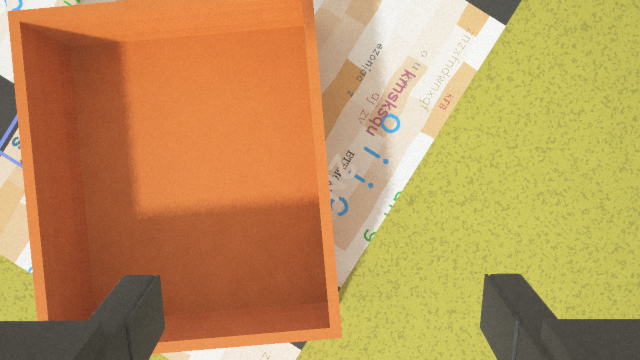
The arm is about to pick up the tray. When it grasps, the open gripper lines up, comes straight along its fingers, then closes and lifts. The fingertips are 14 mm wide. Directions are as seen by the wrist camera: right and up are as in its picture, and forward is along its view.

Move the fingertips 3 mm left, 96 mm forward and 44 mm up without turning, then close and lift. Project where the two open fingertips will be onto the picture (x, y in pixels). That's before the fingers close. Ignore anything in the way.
(225, 142) and (401, 141)

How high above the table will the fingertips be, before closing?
6 mm

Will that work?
Yes
